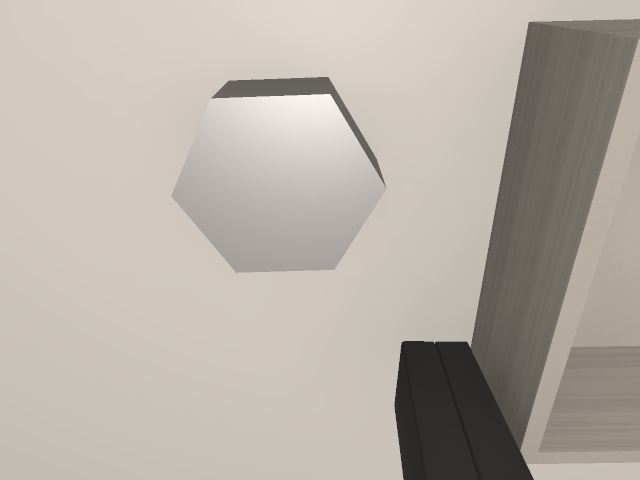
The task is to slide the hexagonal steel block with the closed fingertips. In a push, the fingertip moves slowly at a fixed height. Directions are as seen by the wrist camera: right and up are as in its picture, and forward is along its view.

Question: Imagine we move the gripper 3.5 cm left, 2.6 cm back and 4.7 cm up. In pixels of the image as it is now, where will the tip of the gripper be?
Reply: [289, 184]

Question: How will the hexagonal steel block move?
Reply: It slides along with almost no turn.
